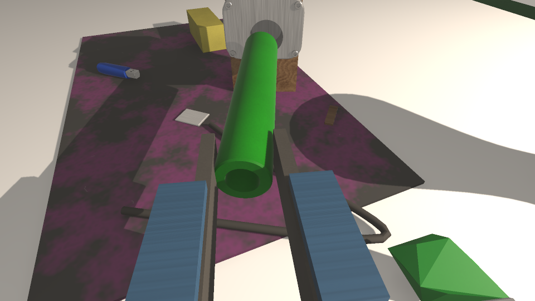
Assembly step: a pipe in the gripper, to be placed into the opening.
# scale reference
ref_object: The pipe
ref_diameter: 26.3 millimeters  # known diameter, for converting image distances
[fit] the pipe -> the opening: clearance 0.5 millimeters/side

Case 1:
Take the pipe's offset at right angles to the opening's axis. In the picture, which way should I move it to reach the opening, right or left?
right
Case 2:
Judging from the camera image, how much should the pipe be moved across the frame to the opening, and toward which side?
4 mm toward the right
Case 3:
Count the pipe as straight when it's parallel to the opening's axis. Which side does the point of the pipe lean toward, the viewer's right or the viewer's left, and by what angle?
The viewer's right, 2°
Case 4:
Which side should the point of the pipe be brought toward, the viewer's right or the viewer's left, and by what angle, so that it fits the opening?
The viewer's left, 2°
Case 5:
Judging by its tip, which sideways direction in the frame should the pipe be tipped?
Left
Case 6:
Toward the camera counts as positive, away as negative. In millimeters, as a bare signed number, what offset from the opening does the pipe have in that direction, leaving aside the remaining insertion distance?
-5
